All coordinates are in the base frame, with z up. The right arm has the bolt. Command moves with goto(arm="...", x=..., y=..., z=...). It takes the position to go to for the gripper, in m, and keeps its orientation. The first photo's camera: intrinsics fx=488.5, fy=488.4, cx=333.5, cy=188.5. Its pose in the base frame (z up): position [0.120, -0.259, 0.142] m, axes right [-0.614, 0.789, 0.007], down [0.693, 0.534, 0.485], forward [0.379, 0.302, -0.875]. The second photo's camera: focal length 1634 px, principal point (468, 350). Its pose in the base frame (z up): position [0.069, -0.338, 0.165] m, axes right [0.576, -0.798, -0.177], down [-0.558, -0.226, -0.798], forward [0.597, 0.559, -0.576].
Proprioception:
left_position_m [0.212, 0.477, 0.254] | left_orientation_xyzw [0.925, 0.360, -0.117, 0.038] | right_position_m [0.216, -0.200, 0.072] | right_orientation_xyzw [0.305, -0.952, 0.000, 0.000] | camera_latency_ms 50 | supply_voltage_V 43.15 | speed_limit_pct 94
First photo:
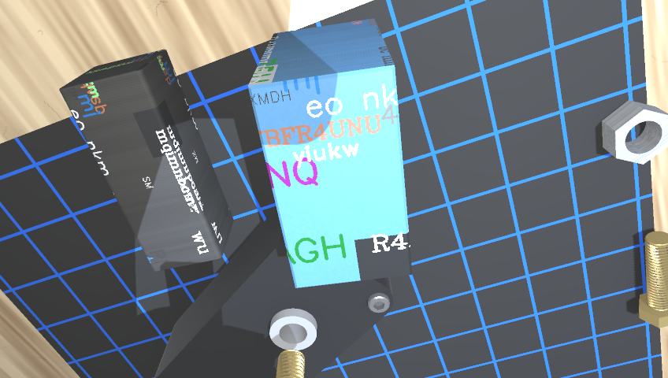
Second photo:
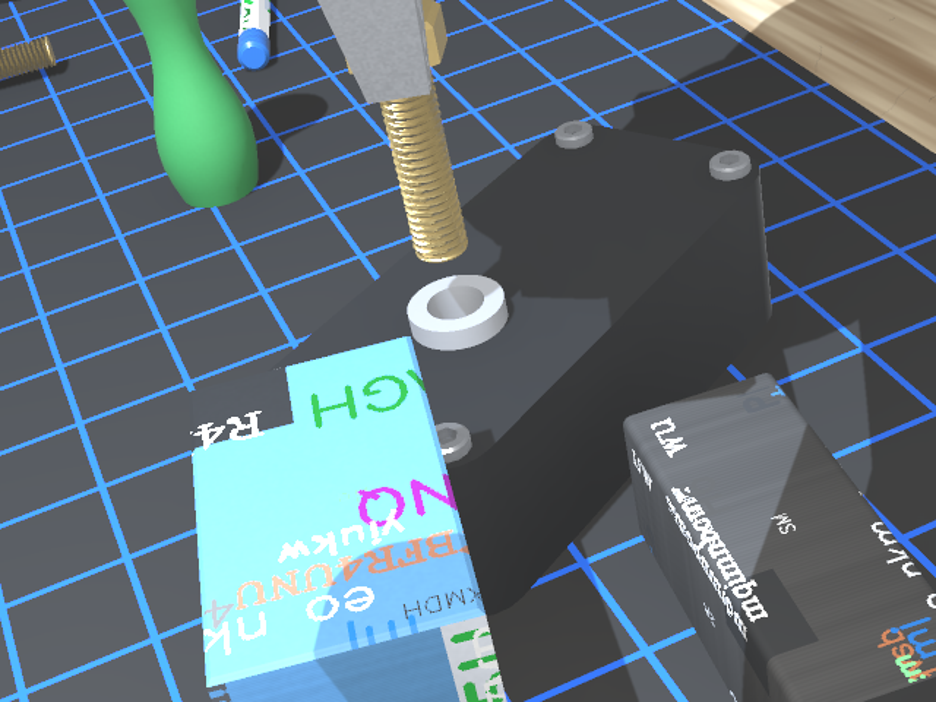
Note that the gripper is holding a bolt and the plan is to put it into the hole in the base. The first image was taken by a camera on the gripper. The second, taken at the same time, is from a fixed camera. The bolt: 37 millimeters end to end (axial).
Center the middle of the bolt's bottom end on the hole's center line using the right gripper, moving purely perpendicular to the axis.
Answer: goto(arm="right", x=0.216, y=-0.200, z=0.072)

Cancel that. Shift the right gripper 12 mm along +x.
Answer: goto(arm="right", x=0.228, y=-0.200, z=0.072)
